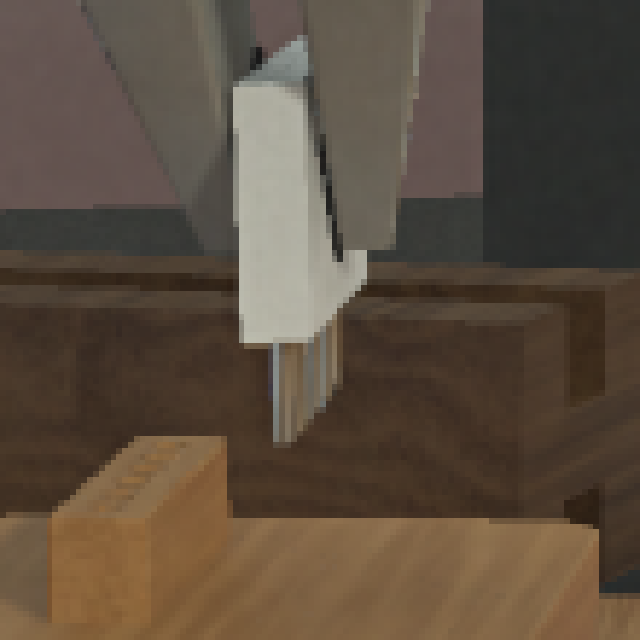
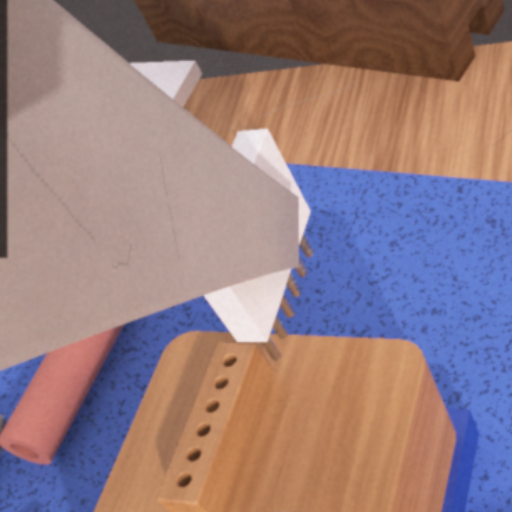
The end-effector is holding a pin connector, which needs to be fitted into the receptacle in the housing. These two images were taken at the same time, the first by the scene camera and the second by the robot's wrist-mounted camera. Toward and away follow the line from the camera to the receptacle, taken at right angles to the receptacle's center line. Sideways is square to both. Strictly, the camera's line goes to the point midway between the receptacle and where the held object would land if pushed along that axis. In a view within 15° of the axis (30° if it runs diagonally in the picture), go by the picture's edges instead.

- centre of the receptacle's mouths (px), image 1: [139, 475]
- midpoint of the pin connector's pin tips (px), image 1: [308, 413]
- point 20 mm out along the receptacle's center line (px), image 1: [135, 248]
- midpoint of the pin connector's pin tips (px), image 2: [293, 303]
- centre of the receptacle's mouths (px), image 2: [207, 417]
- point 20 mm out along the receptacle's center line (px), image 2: [159, 358]
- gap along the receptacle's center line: 0.2 mm
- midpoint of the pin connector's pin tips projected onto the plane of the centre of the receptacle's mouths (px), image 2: [293, 303]
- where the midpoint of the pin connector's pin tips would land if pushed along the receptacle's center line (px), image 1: [308, 415]
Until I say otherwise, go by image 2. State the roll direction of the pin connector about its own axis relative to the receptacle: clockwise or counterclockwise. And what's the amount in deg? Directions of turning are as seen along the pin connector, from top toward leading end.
counterclockwise, 1.4°
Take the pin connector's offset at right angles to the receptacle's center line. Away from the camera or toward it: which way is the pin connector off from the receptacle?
away
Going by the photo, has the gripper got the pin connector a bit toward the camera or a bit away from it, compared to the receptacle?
A bit away from the camera, 11.7 mm.
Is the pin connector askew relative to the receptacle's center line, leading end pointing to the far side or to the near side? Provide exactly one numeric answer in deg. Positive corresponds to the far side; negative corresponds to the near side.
-0.8
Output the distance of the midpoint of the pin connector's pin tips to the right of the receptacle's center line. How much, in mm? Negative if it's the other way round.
25.8
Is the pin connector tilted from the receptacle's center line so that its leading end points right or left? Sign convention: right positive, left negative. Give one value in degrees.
1.0
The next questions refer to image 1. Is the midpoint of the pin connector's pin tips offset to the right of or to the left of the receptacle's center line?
right
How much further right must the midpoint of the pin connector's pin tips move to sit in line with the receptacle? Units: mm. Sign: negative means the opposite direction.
-14.7
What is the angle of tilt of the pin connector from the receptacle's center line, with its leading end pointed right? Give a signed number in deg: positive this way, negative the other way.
1.2
